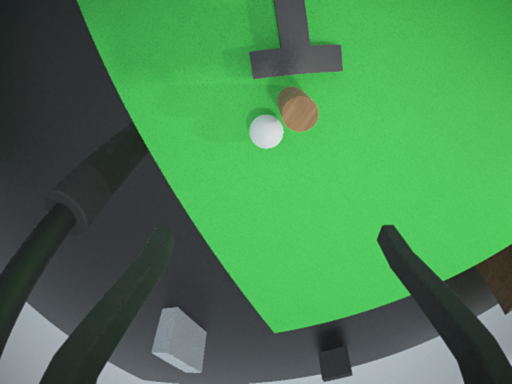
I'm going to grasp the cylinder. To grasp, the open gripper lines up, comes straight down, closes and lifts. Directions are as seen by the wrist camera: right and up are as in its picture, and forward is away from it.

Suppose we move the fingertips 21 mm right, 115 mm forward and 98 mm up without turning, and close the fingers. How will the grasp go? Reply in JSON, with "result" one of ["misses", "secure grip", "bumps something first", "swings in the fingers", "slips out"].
{"result": "secure grip"}

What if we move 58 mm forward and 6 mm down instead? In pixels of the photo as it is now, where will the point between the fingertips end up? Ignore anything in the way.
(271, 230)

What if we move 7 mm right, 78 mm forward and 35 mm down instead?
(278, 263)
